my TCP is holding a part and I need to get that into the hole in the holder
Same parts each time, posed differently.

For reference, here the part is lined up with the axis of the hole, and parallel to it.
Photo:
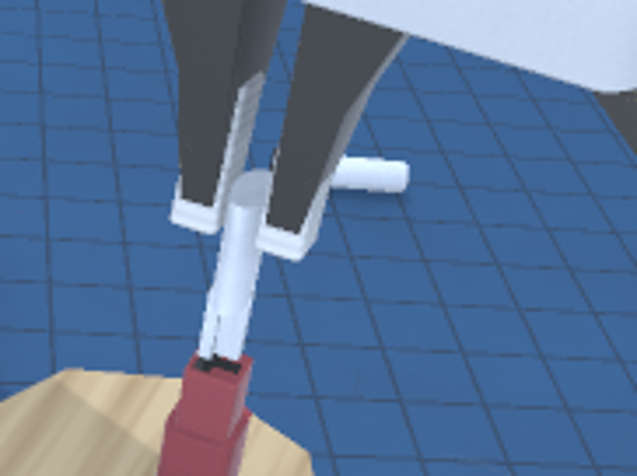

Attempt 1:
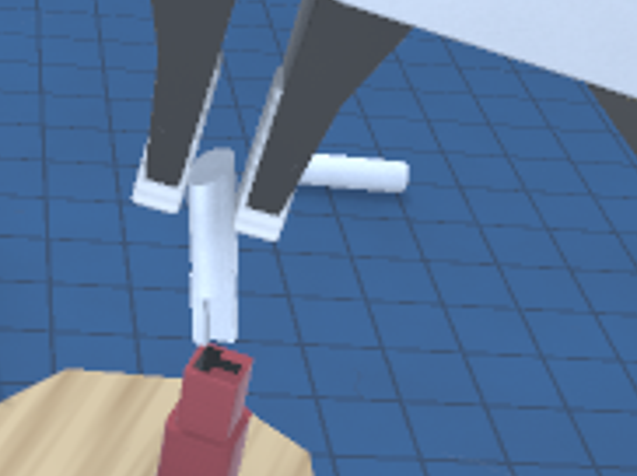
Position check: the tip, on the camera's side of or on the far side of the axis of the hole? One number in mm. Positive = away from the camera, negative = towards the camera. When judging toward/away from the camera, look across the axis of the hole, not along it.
2
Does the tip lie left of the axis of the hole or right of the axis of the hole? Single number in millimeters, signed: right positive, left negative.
-1
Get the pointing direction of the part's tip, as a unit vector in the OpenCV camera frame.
[0.08, 0.82, 0.56]
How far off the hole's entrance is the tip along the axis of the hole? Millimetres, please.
5 mm

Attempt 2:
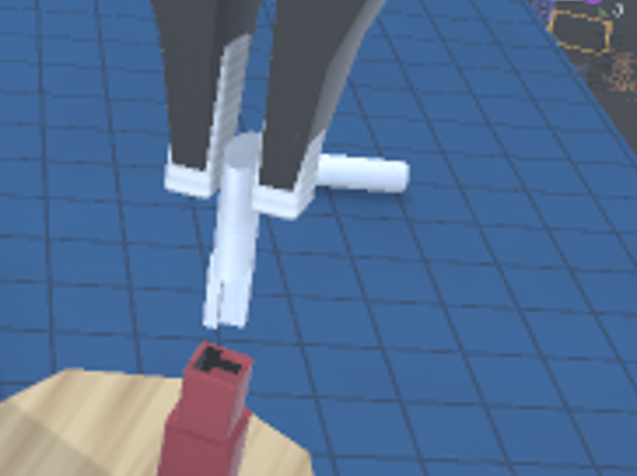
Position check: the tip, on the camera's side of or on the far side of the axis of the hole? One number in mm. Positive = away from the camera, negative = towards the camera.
3
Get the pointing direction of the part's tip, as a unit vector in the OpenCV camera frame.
[-0.04, 0.81, 0.59]
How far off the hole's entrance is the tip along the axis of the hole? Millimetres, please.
9 mm

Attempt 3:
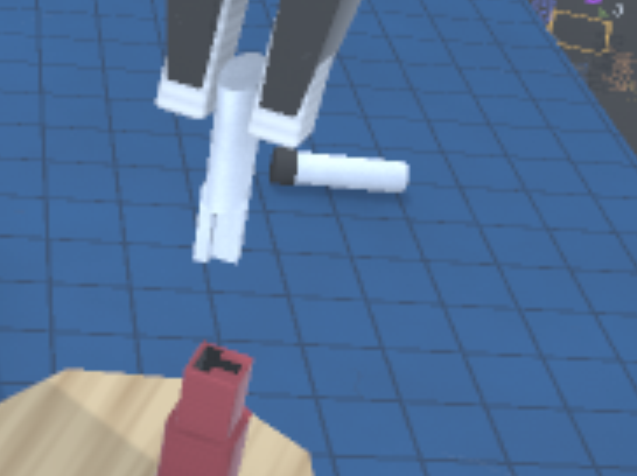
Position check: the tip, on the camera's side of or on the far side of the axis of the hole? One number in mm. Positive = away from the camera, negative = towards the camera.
-5
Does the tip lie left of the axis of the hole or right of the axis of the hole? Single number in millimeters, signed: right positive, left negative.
-4
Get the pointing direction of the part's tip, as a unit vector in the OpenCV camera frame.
[-0.06, 0.78, 0.62]
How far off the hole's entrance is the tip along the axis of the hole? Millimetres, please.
29 mm

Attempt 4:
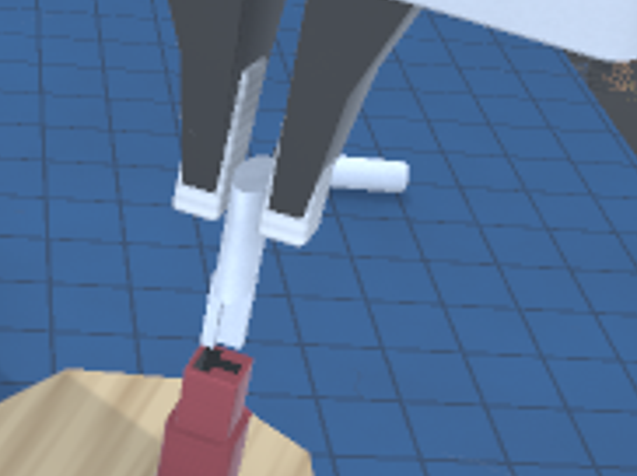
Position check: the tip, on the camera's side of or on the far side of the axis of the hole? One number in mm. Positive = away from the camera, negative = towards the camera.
0
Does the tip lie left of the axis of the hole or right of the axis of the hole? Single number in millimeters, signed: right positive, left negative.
0
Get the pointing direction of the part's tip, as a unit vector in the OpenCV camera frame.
[-0.10, 0.80, 0.60]
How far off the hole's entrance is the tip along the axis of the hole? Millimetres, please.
6 mm
